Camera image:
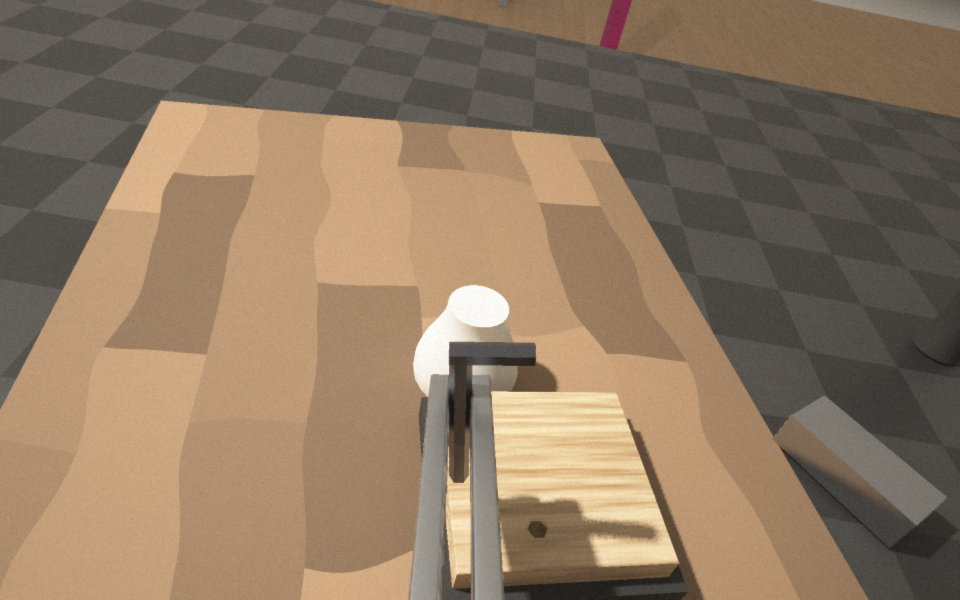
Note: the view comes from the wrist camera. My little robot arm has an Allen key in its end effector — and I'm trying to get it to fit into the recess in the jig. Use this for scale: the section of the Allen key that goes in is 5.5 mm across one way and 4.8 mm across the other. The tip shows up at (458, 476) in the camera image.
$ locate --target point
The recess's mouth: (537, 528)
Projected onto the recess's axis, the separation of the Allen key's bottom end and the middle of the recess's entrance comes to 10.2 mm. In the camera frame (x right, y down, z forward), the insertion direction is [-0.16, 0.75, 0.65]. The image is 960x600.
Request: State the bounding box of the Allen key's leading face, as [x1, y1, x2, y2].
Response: [449, 468, 468, 483]

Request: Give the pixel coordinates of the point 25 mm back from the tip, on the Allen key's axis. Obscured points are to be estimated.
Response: (459, 418)

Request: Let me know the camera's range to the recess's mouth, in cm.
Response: 19.0 cm

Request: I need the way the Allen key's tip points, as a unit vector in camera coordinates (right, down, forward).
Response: [-0.03, 0.76, 0.64]

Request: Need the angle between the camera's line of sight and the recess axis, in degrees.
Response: 32

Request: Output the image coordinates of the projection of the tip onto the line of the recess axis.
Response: (546, 509)

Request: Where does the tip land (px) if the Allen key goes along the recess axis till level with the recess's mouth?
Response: (453, 495)

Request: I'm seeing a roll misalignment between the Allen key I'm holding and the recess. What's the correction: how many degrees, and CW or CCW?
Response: 7° CCW

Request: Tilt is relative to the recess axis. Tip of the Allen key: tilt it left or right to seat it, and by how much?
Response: Left by 7°

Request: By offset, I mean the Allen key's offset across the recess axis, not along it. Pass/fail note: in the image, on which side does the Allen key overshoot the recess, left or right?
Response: Left
